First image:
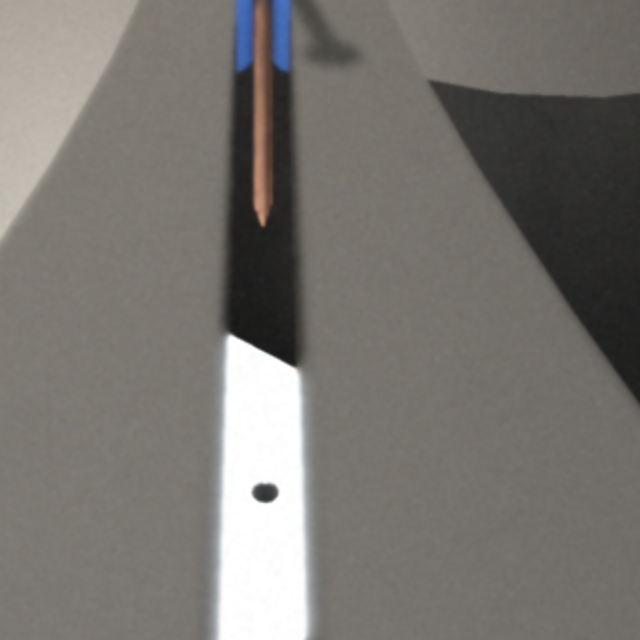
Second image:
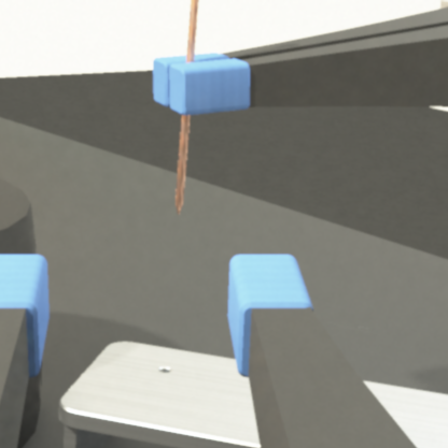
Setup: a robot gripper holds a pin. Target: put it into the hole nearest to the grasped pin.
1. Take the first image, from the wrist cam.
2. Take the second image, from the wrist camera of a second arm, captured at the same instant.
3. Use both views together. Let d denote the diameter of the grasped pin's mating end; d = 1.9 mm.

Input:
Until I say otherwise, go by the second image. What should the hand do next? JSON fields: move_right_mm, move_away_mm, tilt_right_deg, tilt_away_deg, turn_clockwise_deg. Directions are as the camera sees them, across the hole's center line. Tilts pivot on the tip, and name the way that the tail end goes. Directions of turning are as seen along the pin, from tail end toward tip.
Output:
{"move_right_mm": -0.4, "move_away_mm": 0.2, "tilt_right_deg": 0, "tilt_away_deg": 0, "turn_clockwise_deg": 0}
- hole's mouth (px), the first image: (265, 491)
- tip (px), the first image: (262, 224)
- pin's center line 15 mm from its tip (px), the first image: (262, 106)
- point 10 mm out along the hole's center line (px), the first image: (265, 431)
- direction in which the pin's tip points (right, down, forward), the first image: [0.00, 0.87, 0.50]
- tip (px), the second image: (178, 214)
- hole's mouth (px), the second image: (164, 369)
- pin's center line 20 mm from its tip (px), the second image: (184, 131)
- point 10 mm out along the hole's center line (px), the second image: (167, 333)
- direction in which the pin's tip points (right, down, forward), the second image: [-0.06, 0.94, 0.33]
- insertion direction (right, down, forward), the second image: [-0.06, 0.94, 0.33]
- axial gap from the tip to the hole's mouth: 40.6 mm
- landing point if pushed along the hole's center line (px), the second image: (166, 370)
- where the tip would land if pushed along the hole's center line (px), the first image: (262, 493)
